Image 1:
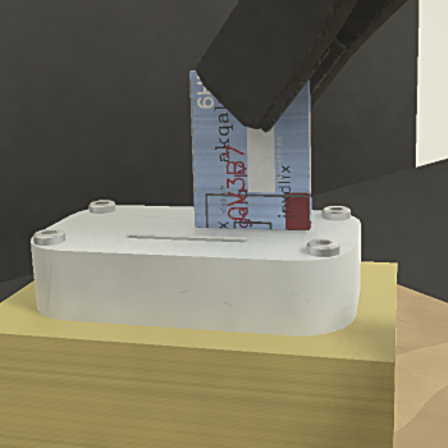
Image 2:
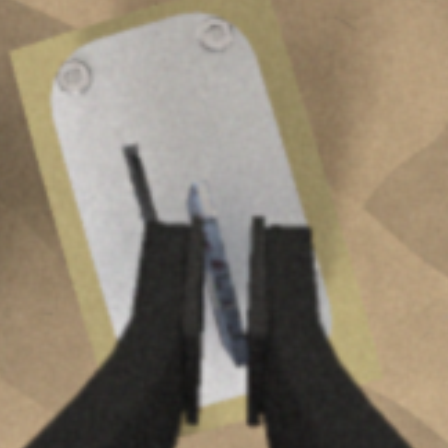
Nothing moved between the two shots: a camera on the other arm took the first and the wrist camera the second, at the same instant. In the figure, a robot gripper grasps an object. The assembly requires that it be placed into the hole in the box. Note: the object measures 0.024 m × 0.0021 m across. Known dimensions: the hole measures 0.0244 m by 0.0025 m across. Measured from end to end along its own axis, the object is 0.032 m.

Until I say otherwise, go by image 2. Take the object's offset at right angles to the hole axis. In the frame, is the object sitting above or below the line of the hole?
Below
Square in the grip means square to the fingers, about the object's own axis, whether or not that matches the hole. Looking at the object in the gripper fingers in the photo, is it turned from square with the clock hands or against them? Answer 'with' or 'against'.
against
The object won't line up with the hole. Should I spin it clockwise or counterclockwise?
Spin it 2° counterclockwise.
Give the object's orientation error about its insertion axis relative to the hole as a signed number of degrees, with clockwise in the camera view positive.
2°
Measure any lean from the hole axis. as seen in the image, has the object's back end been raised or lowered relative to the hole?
it's been raised.
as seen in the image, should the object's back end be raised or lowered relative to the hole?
it should be lowered.
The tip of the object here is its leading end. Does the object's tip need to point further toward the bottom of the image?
No
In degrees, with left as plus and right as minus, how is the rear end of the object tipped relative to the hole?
-4°
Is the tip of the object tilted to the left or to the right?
The tip is tilted to the left.
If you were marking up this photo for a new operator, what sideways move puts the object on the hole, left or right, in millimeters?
Left, 10.2 mm
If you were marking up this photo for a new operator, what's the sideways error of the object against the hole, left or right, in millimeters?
Right, 10.2 mm
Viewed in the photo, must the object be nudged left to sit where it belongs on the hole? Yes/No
Yes
